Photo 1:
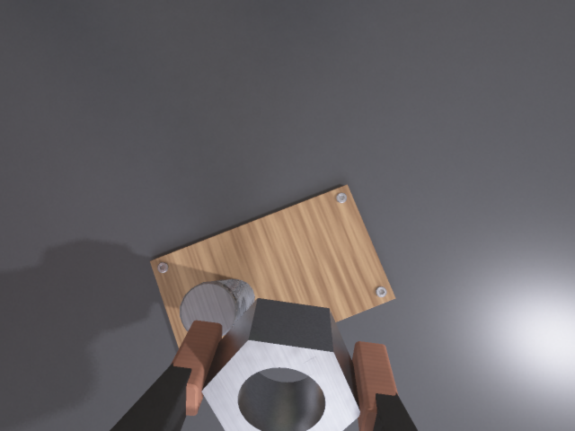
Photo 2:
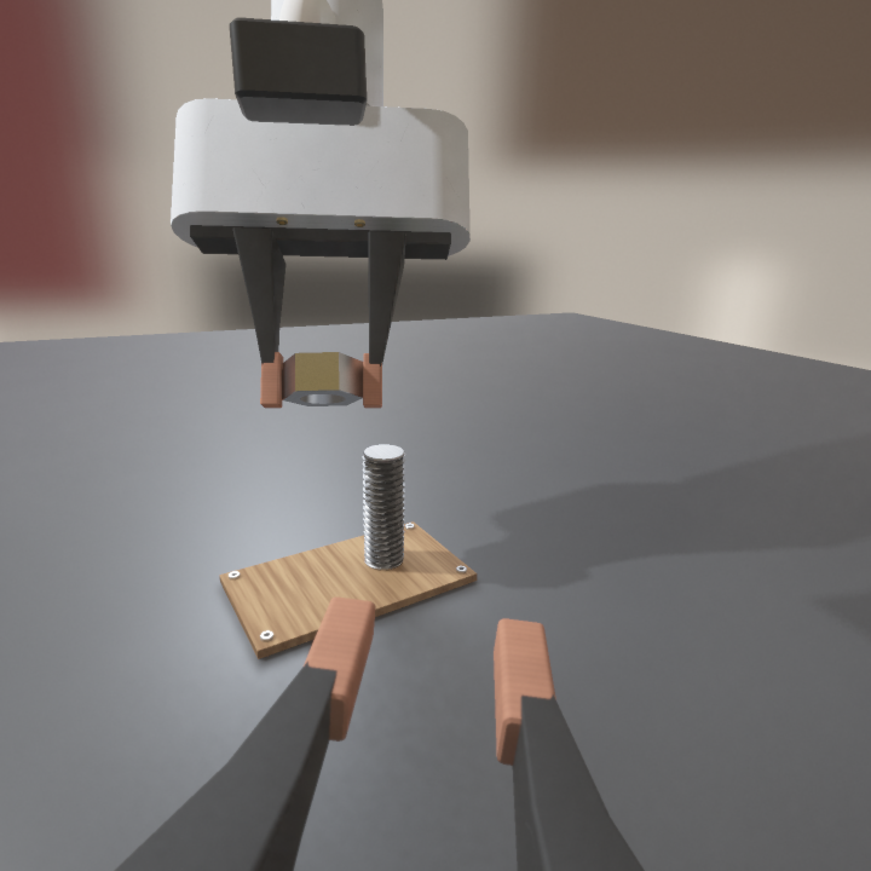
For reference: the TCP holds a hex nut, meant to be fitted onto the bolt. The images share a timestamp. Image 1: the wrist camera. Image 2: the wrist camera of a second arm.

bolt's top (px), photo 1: (207, 311)
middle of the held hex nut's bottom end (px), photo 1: (285, 352)
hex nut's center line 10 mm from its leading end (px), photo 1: (283, 380)
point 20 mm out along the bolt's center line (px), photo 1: (192, 318)
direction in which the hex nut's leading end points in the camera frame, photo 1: [0.05, -0.34, 0.94]
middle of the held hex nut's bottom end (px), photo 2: (323, 399)
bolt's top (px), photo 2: (384, 451)
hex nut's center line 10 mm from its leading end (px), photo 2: (322, 377)
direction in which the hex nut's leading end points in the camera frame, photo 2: [0.04, 0.99, -0.15]
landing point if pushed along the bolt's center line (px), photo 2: (324, 447)
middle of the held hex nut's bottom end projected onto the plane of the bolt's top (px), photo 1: (287, 338)
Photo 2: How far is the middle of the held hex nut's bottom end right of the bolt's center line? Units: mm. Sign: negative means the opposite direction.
-27
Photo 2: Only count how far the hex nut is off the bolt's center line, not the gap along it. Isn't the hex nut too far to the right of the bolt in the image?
No
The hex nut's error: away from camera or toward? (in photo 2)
Away from the camera.
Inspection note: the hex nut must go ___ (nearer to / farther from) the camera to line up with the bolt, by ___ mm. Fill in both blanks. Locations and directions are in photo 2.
Nearer to, 7 mm
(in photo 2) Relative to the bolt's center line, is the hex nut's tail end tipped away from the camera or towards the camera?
away
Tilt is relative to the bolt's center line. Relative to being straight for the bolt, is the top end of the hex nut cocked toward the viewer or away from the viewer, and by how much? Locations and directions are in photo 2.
Away from the viewer, 28°
